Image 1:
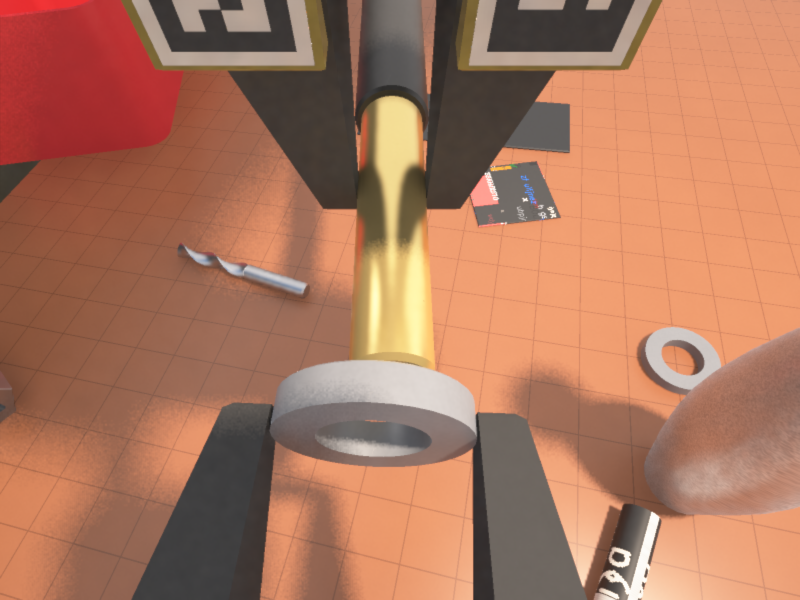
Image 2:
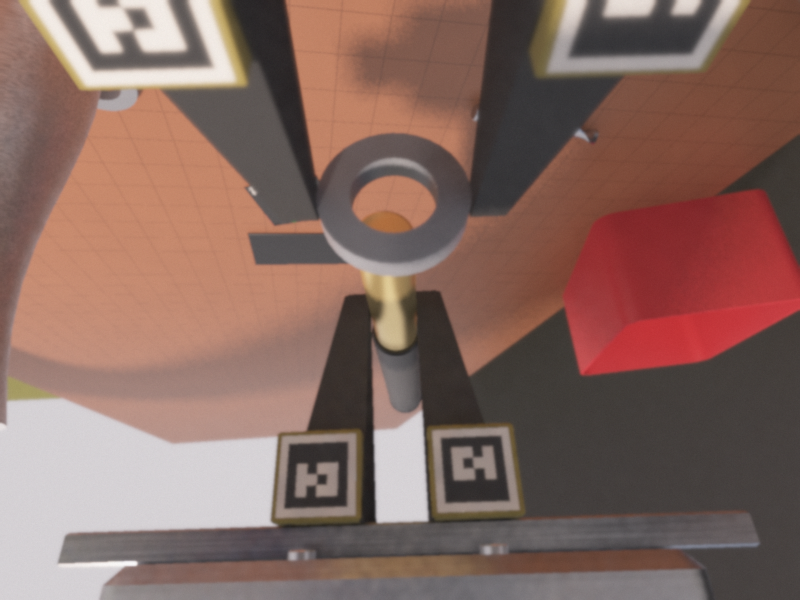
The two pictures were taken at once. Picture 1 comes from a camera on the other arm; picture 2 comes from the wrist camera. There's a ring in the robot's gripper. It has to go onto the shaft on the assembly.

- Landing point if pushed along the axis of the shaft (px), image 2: (394, 217)
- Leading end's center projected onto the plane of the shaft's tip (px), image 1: (375, 386)
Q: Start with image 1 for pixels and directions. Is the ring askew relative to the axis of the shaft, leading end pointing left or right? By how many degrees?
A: Right, 2 degrees
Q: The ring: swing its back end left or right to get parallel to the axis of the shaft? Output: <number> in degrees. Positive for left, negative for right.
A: -2
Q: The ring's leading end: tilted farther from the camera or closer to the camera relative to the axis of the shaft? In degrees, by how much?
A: Farther, 1 degree
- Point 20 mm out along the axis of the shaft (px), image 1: (391, 535)
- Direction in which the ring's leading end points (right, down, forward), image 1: [0.04, -0.83, 0.55]
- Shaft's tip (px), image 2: (383, 235)
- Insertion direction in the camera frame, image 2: [0.05, 0.40, 0.91]
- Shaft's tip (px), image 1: (391, 376)
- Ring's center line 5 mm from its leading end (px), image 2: (393, 195)
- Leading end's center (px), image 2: (394, 210)
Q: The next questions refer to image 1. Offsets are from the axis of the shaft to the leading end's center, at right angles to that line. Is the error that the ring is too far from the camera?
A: Yes
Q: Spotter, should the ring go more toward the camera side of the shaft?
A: Yes
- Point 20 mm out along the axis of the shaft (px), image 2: (374, 167)
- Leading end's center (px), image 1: (375, 402)
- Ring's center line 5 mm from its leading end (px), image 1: (373, 437)
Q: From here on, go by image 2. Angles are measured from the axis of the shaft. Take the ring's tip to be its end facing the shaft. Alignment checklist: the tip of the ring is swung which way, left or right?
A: left
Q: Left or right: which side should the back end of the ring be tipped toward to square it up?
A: Left
